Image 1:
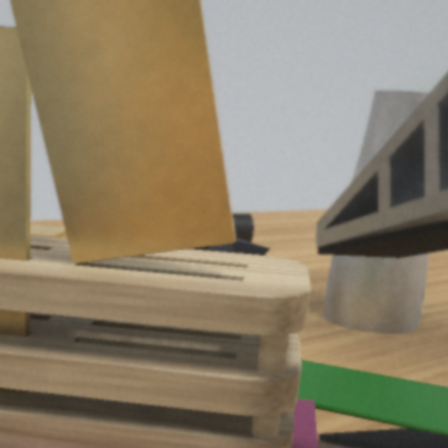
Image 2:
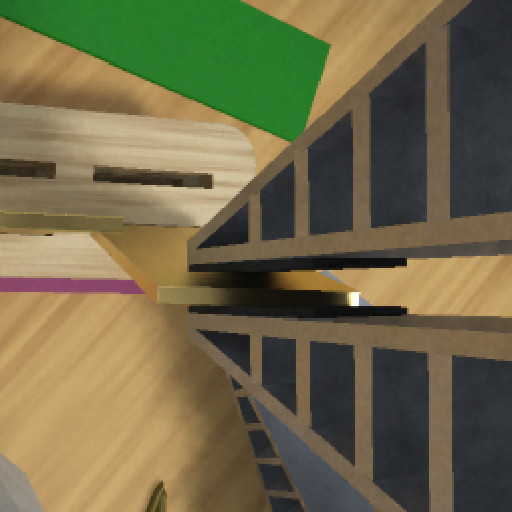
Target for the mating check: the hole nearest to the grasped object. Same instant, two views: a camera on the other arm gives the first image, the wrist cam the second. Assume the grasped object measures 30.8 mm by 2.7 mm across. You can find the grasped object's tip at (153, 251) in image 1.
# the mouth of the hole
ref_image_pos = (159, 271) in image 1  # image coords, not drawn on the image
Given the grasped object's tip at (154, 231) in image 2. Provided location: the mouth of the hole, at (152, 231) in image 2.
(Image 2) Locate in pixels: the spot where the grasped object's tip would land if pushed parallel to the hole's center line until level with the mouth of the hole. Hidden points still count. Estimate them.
(147, 231)

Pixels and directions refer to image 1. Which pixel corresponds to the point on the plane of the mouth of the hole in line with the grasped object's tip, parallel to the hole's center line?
(152, 270)

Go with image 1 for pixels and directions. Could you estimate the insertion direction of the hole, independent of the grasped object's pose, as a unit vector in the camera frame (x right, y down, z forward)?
[-0.06, 0.95, 0.30]

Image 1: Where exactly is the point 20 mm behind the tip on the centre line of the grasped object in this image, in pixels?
(132, 143)

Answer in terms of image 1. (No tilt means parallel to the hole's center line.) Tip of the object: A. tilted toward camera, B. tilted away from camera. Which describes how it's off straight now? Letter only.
B

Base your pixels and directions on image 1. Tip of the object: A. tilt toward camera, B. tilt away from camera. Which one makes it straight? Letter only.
A

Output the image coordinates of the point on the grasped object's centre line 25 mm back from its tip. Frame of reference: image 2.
(182, 249)

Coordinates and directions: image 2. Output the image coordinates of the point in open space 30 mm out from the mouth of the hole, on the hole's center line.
(217, 230)

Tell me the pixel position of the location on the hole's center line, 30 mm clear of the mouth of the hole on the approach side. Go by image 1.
(169, 103)

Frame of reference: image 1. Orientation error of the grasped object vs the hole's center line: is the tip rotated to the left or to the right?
Right

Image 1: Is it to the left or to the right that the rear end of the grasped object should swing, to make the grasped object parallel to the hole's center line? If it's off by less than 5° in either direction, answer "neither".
Right

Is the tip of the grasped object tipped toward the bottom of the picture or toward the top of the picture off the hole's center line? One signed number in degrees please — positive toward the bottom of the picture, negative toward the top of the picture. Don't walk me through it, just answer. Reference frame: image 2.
-8
